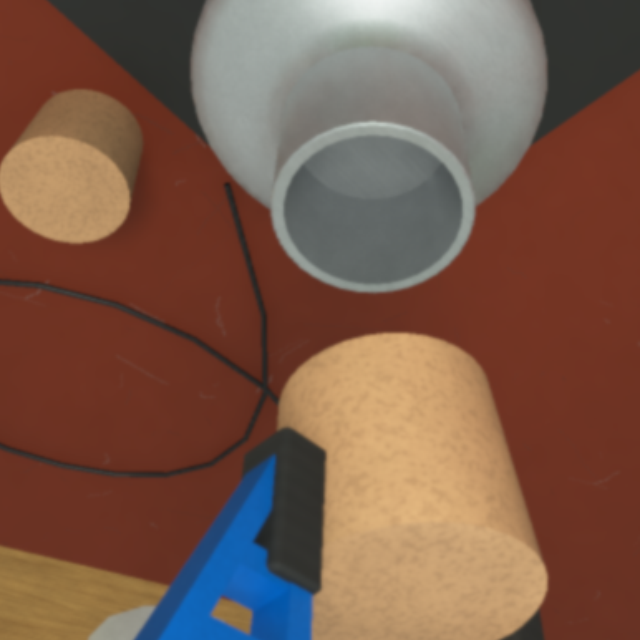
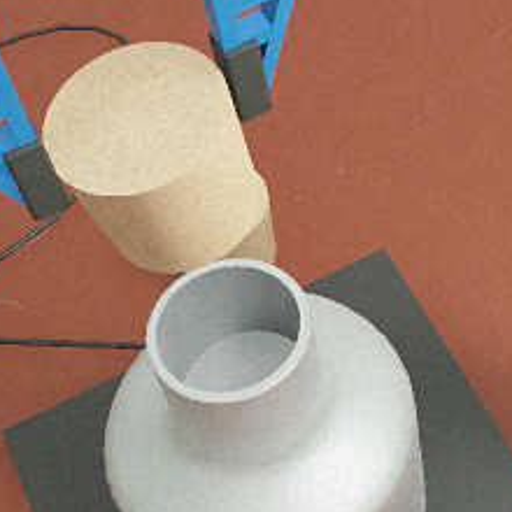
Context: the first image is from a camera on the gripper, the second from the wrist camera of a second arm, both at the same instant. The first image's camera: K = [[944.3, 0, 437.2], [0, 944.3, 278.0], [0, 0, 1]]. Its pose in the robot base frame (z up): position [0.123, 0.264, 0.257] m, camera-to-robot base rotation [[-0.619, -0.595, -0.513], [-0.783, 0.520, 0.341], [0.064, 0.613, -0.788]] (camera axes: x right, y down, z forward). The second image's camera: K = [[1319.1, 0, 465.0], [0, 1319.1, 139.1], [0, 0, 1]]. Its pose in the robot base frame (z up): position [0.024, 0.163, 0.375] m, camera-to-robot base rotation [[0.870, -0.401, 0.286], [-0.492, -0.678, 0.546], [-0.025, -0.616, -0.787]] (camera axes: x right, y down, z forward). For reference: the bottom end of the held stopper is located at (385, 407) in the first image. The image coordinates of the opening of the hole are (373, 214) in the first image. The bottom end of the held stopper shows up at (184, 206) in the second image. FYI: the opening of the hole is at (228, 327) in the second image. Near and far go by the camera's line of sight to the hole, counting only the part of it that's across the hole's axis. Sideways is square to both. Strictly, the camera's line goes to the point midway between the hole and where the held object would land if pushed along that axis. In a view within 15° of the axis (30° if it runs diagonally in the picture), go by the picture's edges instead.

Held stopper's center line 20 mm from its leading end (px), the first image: (399, 525)
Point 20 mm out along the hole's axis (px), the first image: (375, 279)
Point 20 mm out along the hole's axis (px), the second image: (213, 281)
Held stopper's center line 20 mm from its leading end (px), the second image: (154, 149)
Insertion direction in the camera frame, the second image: [0.03, 0.62, 0.79]
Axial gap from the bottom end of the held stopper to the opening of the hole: 50 mm
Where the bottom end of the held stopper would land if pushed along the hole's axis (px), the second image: (226, 331)
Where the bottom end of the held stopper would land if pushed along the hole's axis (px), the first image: (380, 214)
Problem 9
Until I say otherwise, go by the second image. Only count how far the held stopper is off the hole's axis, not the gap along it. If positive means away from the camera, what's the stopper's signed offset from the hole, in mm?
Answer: -1 mm
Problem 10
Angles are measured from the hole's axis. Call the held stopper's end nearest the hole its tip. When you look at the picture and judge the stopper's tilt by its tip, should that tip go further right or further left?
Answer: The tip should go further left.
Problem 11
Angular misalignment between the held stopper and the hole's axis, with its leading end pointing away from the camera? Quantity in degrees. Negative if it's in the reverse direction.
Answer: 0.8
